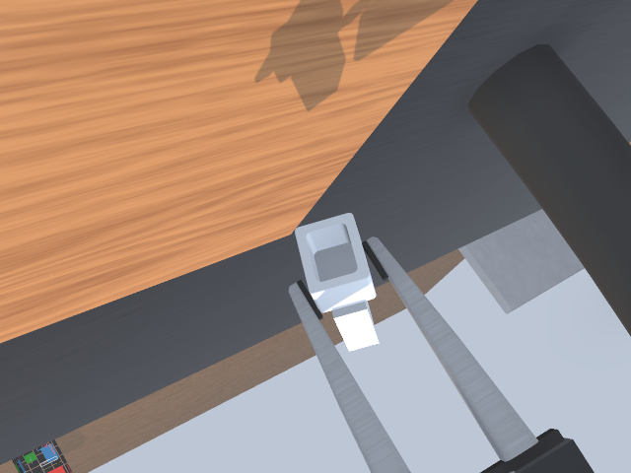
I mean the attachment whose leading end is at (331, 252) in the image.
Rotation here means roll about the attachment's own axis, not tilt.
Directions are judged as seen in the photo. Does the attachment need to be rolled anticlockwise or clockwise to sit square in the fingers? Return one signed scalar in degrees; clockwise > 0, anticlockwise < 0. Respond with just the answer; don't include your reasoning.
-17
